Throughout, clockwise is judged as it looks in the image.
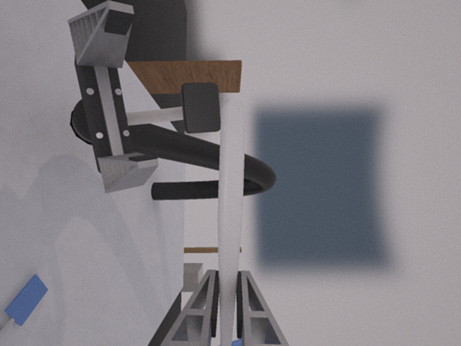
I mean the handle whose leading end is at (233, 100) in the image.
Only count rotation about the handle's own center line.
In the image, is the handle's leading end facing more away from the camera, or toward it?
away
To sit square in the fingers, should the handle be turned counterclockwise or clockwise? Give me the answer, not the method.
counterclockwise
